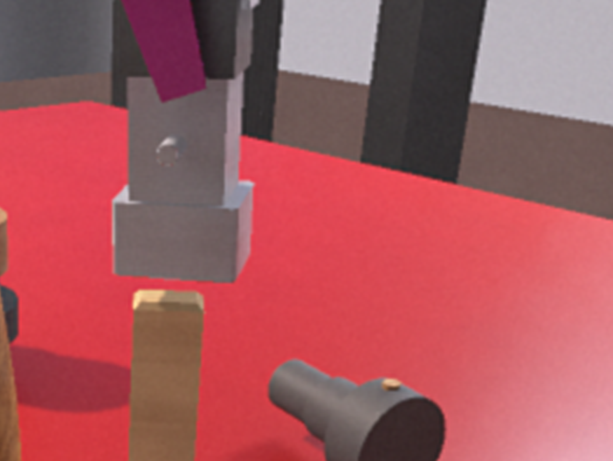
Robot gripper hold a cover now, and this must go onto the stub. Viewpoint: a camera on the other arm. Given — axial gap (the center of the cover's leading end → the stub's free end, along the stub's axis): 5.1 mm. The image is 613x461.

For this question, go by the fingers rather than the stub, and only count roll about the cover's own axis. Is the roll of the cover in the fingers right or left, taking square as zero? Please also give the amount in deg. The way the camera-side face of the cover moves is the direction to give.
12° left

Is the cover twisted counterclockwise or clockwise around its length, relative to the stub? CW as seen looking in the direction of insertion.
Clockwise

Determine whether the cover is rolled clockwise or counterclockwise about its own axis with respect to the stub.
Clockwise

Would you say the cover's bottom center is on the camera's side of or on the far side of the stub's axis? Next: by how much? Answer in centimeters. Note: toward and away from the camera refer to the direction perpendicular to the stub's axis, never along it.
0.0 cm

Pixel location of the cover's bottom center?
(182, 264)

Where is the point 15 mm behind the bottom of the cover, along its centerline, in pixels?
(184, 165)

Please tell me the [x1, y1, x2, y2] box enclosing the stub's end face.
[140, 289, 197, 303]

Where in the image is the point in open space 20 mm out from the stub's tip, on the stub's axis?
(175, 166)

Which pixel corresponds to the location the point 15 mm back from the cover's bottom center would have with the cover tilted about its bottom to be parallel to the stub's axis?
(188, 165)

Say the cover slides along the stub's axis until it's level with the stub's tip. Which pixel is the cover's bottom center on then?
(181, 295)

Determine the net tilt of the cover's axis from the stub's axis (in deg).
2
